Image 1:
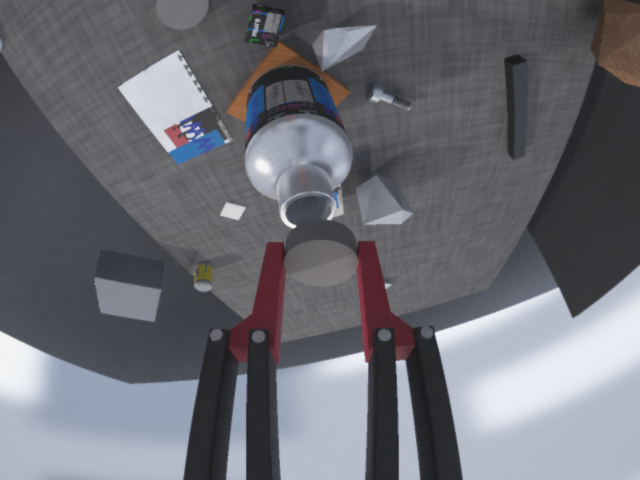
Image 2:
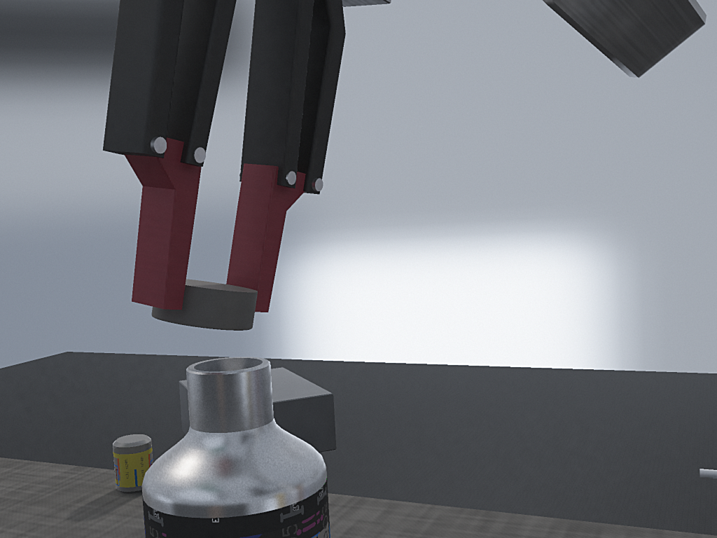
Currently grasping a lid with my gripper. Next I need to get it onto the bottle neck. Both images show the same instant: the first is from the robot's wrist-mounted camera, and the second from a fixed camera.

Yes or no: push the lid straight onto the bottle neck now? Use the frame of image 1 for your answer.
No. Swing the lid's back end 8° to the right and 8° away from the viewer, pivoting on its leading end. Shift the lid 2.7 mm to the left and 7.2 mm toward the viewer. Then guide it straight on.
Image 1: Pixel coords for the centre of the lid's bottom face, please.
(320, 244)
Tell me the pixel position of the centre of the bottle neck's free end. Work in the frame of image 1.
(308, 212)
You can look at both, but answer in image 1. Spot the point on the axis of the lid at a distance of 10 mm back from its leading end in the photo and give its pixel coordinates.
(321, 261)
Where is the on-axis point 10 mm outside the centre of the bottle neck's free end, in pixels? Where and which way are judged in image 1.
(311, 229)
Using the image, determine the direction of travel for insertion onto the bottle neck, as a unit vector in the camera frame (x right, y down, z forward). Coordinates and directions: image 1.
[-0.16, -0.80, 0.57]
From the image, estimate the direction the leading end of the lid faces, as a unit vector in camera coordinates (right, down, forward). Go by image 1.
[0.00, -0.73, 0.68]
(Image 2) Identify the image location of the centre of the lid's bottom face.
(202, 321)
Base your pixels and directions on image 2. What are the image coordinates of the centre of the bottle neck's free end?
(228, 364)
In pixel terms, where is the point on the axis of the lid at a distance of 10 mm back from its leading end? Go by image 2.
(206, 291)
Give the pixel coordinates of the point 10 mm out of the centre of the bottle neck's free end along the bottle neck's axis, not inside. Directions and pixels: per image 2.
(226, 333)
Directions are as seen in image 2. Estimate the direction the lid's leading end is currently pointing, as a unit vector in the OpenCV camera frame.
[-0.14, 0.99, 0.02]
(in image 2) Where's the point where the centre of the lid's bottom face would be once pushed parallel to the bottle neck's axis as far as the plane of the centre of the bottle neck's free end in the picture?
(205, 364)
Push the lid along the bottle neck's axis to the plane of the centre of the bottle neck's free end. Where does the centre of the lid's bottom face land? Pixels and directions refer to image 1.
(316, 220)
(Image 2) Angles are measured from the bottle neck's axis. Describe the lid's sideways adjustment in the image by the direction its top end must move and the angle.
Left, 12°
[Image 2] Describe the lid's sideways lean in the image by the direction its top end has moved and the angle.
Right, 12°
